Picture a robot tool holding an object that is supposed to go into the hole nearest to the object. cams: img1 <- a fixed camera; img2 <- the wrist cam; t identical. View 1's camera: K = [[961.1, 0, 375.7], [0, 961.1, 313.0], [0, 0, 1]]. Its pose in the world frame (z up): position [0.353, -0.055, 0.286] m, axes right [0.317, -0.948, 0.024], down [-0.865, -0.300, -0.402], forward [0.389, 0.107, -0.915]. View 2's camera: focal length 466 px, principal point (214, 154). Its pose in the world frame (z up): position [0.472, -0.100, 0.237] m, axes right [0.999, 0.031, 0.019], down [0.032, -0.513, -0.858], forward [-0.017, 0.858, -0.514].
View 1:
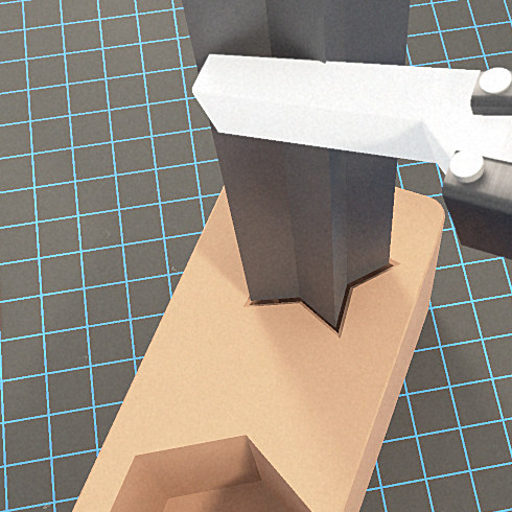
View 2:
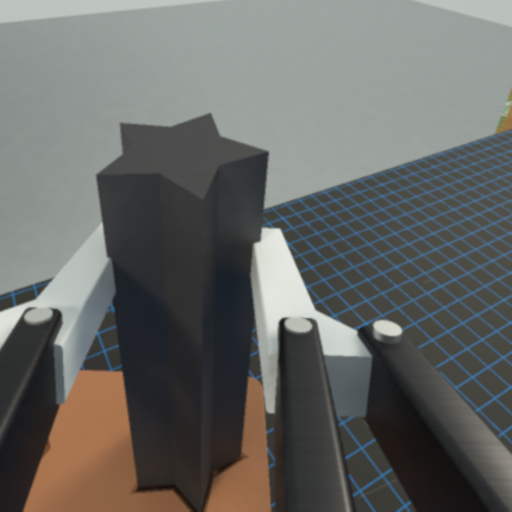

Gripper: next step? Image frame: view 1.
It's lined up and straight, so push it straight in.
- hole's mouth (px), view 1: (315, 262)
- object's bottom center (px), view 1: (314, 261)
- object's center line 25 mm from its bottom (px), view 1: (310, 217)
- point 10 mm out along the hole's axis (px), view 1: (314, 245)
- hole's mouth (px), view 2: (186, 454)
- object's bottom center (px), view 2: (186, 452)
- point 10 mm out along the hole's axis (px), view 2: (186, 439)
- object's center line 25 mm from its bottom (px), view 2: (186, 415)
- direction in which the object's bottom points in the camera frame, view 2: [-0.02, 0.86, 0.51]
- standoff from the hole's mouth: 0 mm
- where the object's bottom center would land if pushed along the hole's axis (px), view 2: (186, 453)
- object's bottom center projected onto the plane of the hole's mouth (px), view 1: (314, 262)

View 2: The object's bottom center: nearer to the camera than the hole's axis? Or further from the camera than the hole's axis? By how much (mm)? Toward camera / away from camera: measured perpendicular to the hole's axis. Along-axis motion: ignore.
0 mm
